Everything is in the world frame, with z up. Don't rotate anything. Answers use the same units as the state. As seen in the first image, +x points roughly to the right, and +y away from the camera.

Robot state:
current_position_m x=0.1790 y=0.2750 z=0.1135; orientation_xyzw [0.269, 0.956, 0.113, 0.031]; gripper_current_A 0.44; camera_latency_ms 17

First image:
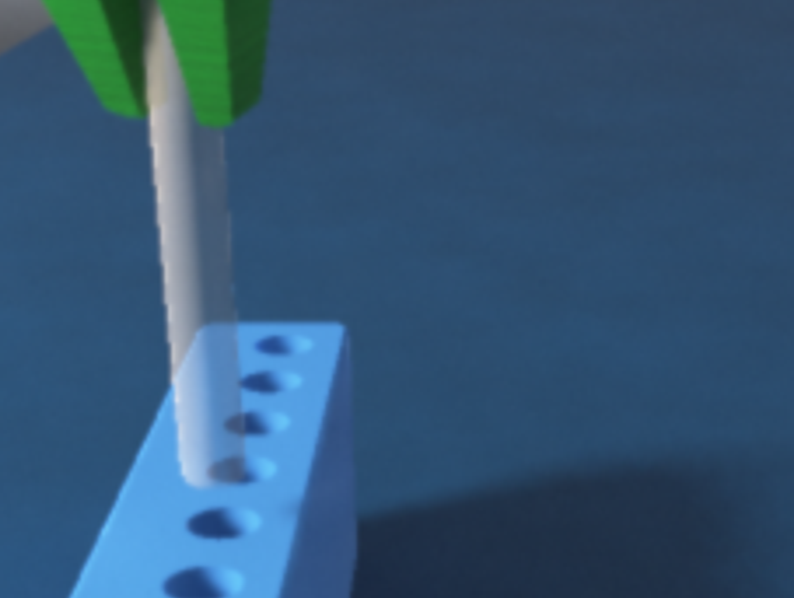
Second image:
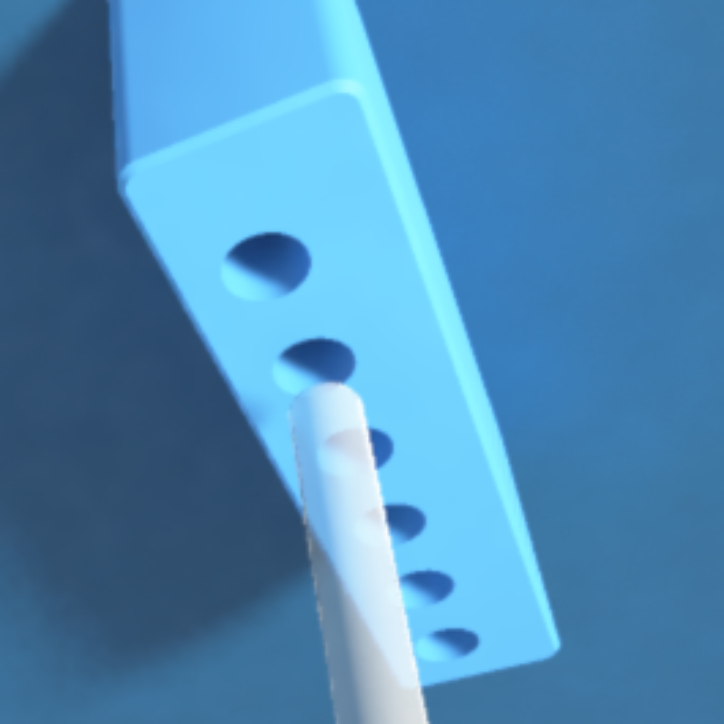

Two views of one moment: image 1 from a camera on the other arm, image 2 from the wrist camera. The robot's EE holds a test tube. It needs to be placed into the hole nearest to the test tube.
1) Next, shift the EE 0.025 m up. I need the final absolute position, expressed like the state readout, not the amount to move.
x=0.1790 y=0.2750 z=0.1385
